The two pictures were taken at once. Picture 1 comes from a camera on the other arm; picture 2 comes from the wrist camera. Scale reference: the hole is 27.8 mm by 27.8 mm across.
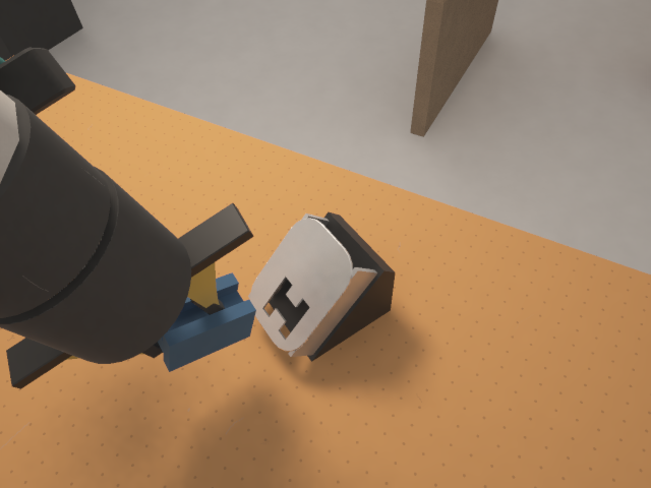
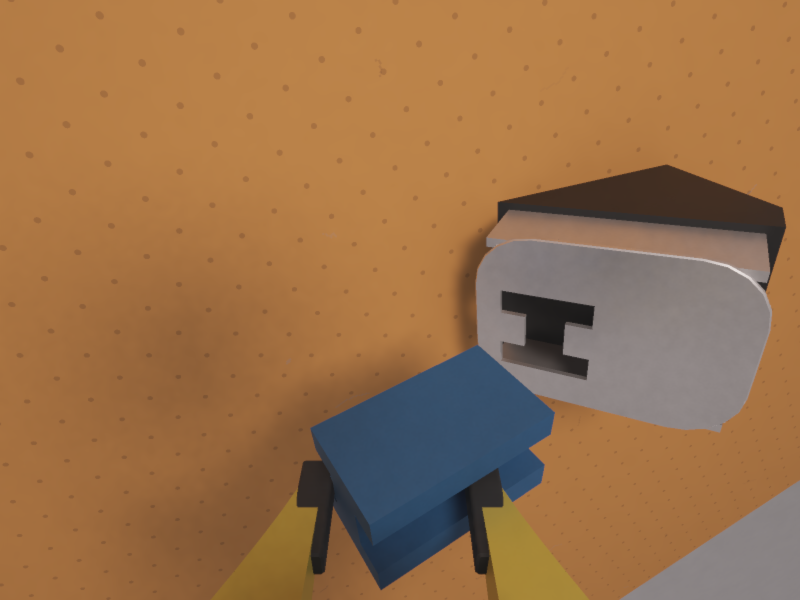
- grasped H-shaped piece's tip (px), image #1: x=241, y=304
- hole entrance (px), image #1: x=285, y=307
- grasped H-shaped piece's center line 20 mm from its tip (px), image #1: x=208, y=318
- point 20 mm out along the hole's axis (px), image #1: x=262, y=307
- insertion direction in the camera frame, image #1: [0.61, 0.11, 0.79]
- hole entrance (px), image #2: x=543, y=335
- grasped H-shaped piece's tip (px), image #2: x=509, y=413
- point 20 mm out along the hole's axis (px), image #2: x=525, y=375
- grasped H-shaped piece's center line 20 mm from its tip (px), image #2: x=446, y=449
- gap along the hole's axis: 36.7 mm
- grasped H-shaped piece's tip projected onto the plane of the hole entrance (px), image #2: x=546, y=333
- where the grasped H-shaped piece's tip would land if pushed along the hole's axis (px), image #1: x=285, y=305
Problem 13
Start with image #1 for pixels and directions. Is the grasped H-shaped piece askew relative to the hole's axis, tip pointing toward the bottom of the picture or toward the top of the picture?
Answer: up
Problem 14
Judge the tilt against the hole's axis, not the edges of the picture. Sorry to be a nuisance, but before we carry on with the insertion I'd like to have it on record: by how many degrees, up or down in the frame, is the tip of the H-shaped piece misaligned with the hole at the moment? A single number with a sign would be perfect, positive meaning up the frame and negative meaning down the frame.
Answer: +22°
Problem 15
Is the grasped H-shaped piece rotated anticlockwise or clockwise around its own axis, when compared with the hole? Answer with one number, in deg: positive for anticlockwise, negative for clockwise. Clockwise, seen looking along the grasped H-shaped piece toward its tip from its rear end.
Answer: -6
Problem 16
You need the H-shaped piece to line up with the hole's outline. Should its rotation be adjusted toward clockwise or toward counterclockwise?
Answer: It should be adjusted toward counterclockwise.
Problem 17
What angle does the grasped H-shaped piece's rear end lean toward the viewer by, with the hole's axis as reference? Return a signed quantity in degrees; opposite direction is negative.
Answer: -22
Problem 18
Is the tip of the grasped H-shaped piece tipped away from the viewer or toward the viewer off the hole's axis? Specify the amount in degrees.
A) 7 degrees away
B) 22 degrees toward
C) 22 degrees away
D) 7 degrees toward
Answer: B
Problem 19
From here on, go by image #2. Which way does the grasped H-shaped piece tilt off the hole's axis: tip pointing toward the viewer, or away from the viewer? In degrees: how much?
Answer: 10 degrees toward
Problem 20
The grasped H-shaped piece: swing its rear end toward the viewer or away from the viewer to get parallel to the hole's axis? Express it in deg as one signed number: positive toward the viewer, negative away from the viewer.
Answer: 10
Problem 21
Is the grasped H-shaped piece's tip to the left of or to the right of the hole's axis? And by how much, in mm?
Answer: 0.5 mm right
